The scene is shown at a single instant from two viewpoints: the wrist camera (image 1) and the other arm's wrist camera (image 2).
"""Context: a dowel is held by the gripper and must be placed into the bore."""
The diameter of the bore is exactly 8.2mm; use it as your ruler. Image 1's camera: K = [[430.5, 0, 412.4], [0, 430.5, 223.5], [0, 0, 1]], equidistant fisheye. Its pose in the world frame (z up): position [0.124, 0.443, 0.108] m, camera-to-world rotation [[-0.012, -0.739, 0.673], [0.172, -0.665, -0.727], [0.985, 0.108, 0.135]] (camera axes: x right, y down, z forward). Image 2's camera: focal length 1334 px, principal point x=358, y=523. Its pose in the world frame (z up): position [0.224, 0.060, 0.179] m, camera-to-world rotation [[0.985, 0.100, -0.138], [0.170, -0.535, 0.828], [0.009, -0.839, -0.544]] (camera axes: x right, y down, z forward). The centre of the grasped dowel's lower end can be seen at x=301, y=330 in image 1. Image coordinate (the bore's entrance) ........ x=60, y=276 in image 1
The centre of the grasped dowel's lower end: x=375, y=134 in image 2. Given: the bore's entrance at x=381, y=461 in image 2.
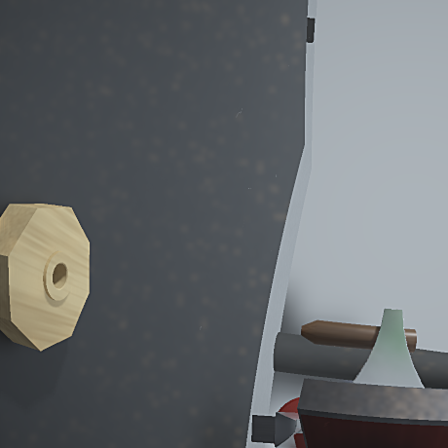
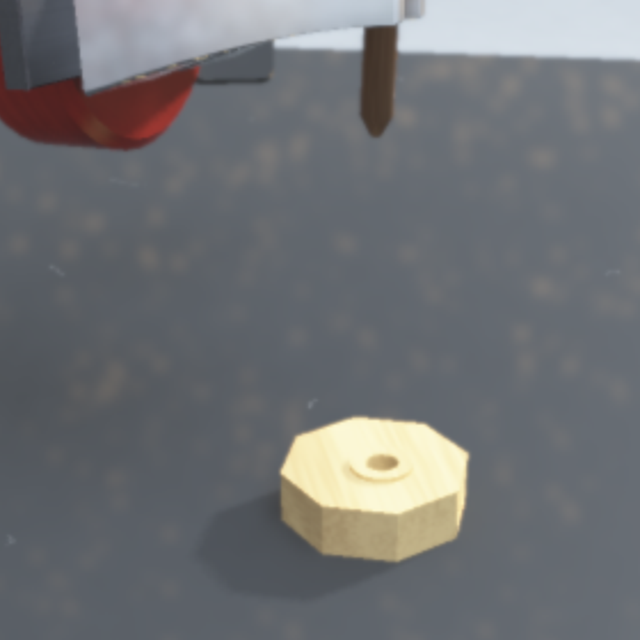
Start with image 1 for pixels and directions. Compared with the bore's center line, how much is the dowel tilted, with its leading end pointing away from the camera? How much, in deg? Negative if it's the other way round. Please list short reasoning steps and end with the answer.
Leading end at x=301, y=330
30 mm back along its center line: x=403, y=340
If it were straight, that would be at x=405, y=340
The difference has a component of 1.7 px away from the camera
At about 0.49 px/mm, that's 1.7 / 0.49 = 3.5 mm
Its back end leans asin(3.5 / 30) = 7° that way, so its leading end points toward the camera
Answer: -7
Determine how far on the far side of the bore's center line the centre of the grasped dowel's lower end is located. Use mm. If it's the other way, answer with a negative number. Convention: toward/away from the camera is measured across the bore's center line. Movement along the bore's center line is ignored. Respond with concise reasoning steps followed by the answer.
Image 1: leading end at x=301, y=330, bore at x=60, y=276
Image 2: leading end at x=375, y=134, bore at x=381, y=461
Let g be the gap along the axis, d the offset away from image 1's camera, and s the offset downward in image 1
s ≈ 4.2 mm
In image 1 it looks 66.3 mm out along the axis: 0.79 g + 0.61 d - 0.01 s = 66.3
In image 2 it looks 67.7 mm out along the axis: 0.86 g - 0.48 d - 0.17 s = 67.7
Solving: g = 81.4 mm, d = 3.3 mm
Answer: 3.3
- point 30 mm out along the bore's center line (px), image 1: x=135, y=291
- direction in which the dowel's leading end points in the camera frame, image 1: [-0.96, -0.14, -0.25]
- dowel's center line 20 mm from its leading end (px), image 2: x=380, y=38
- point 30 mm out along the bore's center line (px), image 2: x=383, y=349
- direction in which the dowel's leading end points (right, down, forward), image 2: [-0.04, 0.77, 0.64]
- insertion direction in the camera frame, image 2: [-0.01, 0.84, 0.54]
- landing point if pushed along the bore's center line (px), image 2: x=370, y=471
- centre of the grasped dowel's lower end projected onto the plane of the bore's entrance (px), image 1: x=64, y=290
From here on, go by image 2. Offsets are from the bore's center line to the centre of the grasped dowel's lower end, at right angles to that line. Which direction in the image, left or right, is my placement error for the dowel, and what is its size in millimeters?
Left, 2.7 mm
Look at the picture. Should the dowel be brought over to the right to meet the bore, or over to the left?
right
